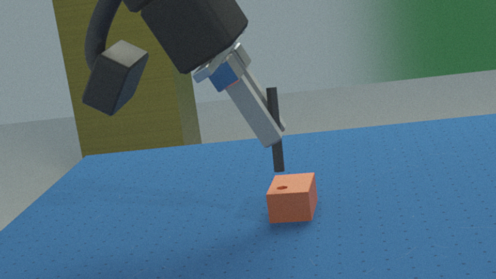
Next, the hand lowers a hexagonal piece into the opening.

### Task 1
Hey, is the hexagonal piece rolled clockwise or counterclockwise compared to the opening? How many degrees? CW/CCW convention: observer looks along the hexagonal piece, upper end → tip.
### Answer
Unclear from this view: probably between 10° clockwise and 31° counterclockwise. A closer look or another angle would help.
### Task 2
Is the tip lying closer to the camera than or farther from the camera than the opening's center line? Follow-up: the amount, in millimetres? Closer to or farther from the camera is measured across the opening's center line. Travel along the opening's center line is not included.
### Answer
Unclear from this view: probably between 3.0 mm closer and 7.0 mm farther. I'd look again from closer, or from another side.
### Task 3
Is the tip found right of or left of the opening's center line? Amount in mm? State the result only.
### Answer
0.2 mm left
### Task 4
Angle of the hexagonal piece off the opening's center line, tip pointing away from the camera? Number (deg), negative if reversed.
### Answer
-9
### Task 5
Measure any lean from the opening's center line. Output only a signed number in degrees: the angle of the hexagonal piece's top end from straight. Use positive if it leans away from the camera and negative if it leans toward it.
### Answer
9
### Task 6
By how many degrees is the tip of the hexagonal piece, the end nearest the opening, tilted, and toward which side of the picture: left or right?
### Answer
2° to the left
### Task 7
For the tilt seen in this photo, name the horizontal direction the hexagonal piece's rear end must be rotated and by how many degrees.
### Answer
Left, 2°
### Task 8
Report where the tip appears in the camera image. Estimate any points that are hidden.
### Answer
(279, 171)
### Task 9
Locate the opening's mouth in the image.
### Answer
(282, 187)
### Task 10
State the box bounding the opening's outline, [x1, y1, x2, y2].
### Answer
[276, 185, 287, 189]
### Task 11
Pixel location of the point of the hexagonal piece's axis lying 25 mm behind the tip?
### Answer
(276, 135)
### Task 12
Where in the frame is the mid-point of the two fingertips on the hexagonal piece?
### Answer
(276, 137)
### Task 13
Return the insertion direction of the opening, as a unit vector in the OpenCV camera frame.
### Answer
[0.13, 0.96, 0.24]
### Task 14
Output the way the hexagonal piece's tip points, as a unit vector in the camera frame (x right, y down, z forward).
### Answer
[0.10, 0.99, 0.08]
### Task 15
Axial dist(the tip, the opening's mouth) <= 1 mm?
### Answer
No
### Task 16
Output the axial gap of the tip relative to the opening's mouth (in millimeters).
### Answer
11.6
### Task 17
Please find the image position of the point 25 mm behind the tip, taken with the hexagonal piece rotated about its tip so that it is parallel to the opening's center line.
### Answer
(275, 136)
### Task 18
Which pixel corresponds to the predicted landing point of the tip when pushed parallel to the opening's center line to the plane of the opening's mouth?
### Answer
(281, 187)
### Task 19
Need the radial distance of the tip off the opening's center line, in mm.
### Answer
0.2
